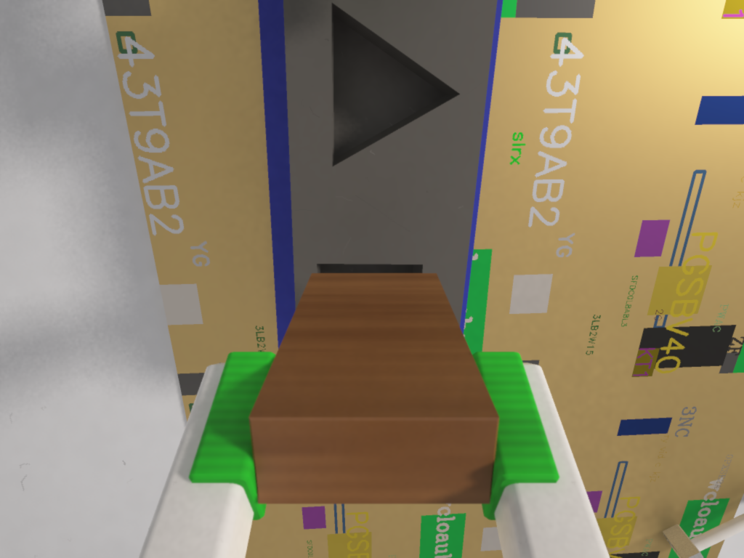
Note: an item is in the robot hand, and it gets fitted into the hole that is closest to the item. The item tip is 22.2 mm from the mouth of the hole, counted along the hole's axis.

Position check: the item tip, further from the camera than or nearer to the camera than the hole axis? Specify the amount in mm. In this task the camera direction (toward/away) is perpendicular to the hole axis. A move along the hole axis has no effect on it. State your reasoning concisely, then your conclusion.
Tip at (374, 298), hole at (369, 286)
Gap along the axis ≈ 22.2 mm
Pushed straight in, it lands at (369, 268)
Its miss has a component of 17.6 px nearer to the camera
Scale that way ≈ 3.02 px/mm
Offset = 17.6 / 3.02 = 5.8 mm
So: 5.8 mm nearer

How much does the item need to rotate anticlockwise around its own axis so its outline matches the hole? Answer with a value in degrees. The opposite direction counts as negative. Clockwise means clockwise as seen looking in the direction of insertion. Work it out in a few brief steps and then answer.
Across its tip, its midline runs from (313, 298) to (435, 298)
Matched to the hole, that would run from (313, 296) to (434, 299)
So it's rolled about 2° anticlockwise
So: -2

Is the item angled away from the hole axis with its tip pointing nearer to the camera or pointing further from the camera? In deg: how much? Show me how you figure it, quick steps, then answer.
Tip at (374, 298)
50 mm back along its center line: (374, 416)
If it were straight, that would be at (393, 430)
The difference has a component of 16.2 px nearer to the camera
At about 5.25 px/mm, that's 16.2 / 5.25 = 3.1 mm
Its back end leans asin(3.1 / 50) = 4° that way, so its tip points further from the camera
So: 4° further

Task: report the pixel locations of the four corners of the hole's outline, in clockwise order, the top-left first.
(316, 263), (423, 264), (419, 307), (317, 307)

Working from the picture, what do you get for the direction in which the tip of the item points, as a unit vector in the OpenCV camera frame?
[0.00, -0.32, 0.95]

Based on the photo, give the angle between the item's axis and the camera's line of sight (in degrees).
21
